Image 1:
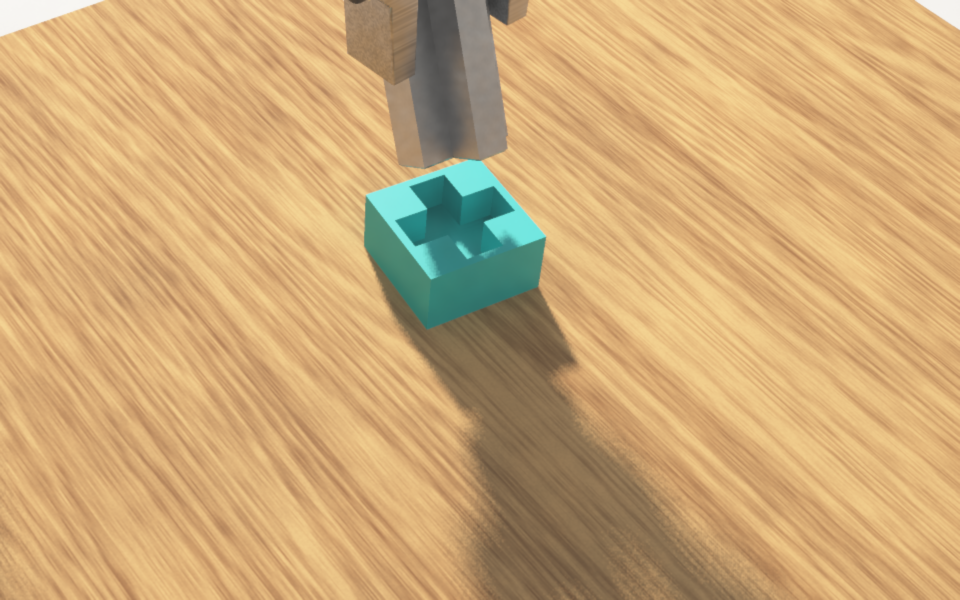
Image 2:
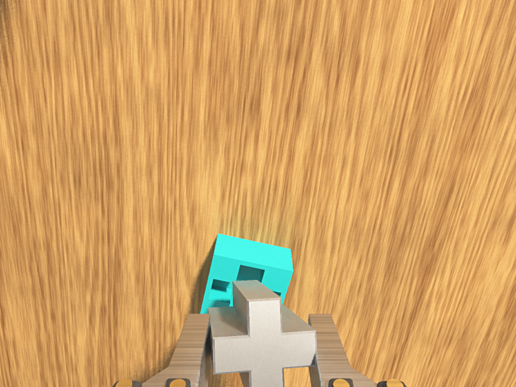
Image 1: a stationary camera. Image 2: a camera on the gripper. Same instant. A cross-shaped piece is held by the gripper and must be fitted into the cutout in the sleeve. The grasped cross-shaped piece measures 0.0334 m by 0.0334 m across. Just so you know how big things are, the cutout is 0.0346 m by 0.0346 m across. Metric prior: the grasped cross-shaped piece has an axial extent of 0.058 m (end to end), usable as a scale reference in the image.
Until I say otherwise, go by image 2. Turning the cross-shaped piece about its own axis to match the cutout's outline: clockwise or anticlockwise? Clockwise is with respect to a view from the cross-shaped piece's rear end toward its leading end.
Clockwise

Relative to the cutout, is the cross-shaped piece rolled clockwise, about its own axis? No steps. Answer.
No

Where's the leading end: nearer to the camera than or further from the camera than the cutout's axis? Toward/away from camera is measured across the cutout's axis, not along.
Nearer

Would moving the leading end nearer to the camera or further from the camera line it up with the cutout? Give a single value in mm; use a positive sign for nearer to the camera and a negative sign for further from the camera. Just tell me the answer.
-4.0

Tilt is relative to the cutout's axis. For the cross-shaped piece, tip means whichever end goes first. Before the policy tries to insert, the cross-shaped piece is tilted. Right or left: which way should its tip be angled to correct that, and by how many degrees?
Right, 7 degrees

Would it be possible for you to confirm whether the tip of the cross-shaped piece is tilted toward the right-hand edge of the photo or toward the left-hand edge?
It is tilted toward the left-hand edge.

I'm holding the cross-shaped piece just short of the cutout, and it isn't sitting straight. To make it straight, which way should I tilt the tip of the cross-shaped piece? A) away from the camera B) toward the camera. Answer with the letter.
B
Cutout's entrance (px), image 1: (455, 215)
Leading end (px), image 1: (454, 151)
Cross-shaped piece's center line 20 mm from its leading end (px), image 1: (443, 84)
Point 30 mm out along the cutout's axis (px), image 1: (462, 138)
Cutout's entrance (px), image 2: (244, 295)
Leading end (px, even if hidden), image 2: (245, 317)
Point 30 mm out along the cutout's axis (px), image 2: (242, 337)
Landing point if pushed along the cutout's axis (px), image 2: (247, 289)
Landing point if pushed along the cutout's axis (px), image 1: (449, 206)

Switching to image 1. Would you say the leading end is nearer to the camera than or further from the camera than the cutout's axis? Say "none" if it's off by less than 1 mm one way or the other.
Further

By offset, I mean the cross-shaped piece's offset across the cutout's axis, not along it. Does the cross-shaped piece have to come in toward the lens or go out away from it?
in

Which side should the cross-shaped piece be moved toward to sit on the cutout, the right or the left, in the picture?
right

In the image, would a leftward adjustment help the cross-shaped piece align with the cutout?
No
